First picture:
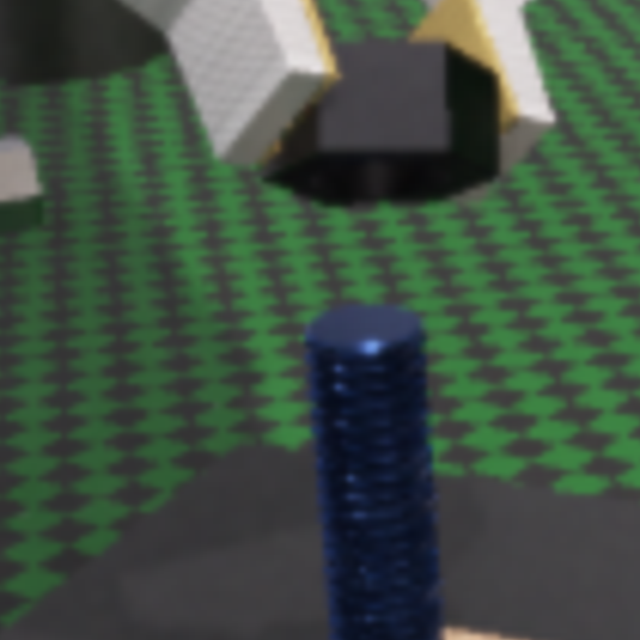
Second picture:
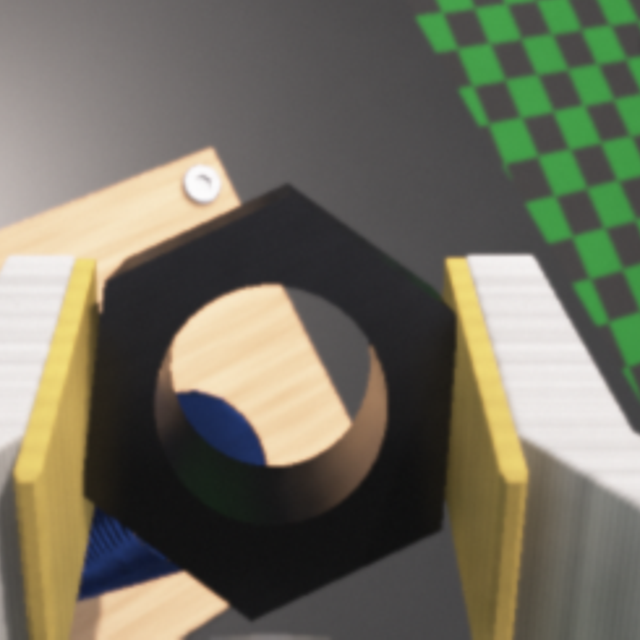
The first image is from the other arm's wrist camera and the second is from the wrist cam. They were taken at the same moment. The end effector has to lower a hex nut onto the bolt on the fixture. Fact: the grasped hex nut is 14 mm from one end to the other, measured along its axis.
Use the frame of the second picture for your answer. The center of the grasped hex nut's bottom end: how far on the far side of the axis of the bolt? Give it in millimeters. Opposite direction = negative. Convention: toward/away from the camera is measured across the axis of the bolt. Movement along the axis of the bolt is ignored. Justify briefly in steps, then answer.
The second picture: leading end at x=271, y=362, bolt at x=195, y=474
The first picture: leading end at x=381, y=180, bolt at x=363, y=324
Let g be the gap along the axis, d the offset away from the second picture's camera, and s the offset downward in the second picture
s ≈ -5.2 mm
In the second picture it looks 9.0 mm out along the axis: 0.34 g + 0.94 d + 0.06 s = 9.0
In the first picture it looks 17.5 mm out along the axis: 0.93 g - 0.32 d + 0.18 s = 17.5
Solving: g = 20.7 mm, d = 2.4 mm
Answer: 2.4
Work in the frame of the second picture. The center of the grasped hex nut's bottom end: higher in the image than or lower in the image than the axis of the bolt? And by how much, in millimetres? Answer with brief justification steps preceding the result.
Leading end at x=271, y=362, bolt at x=195, y=474
Gap along the axis ≈ 20.6 mm
Pushed straight on, it lands at x=192, y=410
Its miss has a component of 57.3 px up in the image
Scale that way ≈ 10.96 px/mm
Offset = 57.3 / 10.96 = 5.2 mm
Answer: higher, 5.2 mm
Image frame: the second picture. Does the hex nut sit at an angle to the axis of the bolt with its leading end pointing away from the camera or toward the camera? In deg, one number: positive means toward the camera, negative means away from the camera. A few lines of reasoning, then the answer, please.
Leading end at x=271, y=362
10 mm back along its center line: x=271, y=392
If it were straight, that would be at x=319, y=332
The difference has a component of 60.4 px toward the camera
At about 12.04 px/mm, that's 60.4 / 12.04 = 5.0 mm
Its back end leans asin(5.0 / 10) = 30° that way, so its leading end points away from the camera
Answer: -30
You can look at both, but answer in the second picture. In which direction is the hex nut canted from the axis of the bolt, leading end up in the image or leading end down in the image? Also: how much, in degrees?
up, 12°
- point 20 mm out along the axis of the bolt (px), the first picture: x=352, y=175
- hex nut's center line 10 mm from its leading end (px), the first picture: x=379, y=101
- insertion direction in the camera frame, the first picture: [0.07, 0.91, 0.40]
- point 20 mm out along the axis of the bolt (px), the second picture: x=273, y=437
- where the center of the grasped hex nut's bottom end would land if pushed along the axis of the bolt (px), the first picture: x=391, y=335
